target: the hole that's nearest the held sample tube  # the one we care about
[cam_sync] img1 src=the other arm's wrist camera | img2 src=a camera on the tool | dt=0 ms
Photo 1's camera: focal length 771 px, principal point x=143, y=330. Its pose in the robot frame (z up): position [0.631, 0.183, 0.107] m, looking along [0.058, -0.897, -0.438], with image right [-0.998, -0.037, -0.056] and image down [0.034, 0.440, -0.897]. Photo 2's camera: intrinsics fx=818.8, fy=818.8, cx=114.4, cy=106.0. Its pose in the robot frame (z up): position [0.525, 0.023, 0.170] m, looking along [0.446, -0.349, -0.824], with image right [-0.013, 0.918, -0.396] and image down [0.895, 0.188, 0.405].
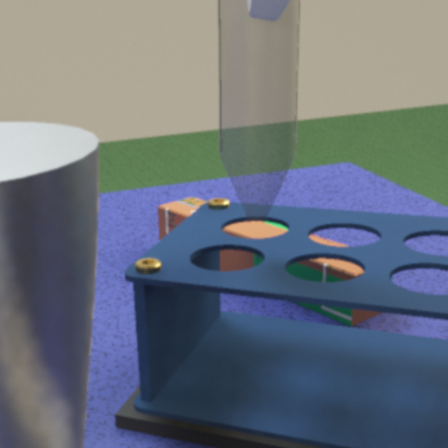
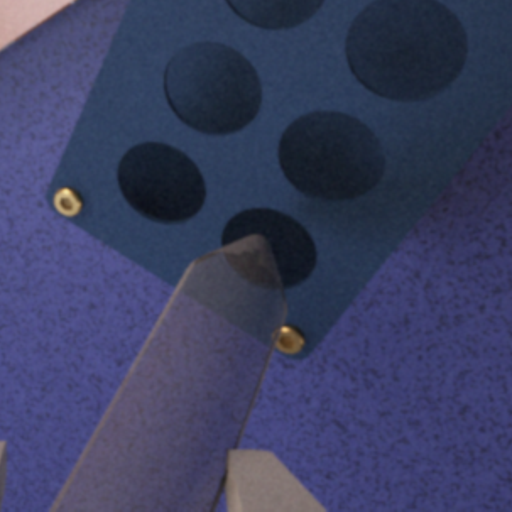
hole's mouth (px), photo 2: x=268, y=249

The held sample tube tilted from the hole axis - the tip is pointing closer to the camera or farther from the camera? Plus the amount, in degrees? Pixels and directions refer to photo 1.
0.0°

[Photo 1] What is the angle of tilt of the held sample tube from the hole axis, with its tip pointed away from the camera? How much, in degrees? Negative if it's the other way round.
0.0
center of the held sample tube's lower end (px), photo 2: x=258, y=245
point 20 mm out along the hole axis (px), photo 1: x=226, y=179
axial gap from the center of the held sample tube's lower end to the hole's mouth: 10 mm
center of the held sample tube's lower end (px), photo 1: x=257, y=218
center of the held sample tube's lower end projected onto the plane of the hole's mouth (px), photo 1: x=256, y=255
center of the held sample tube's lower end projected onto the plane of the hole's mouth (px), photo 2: x=270, y=217
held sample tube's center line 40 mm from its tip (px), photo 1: x=258, y=47
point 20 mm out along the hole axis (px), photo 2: x=240, y=312
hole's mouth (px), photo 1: x=226, y=257
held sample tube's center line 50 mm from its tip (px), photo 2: x=162, y=451
